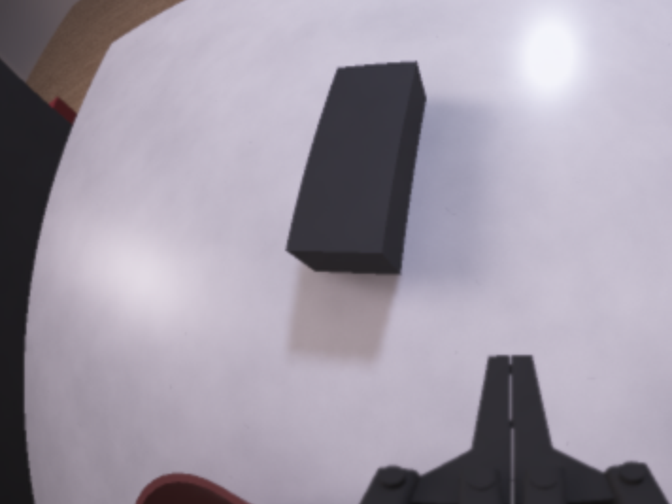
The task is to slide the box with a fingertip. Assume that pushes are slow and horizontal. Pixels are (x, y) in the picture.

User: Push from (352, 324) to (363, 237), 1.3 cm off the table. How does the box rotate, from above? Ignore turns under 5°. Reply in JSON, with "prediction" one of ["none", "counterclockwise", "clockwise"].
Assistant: {"prediction": "none"}
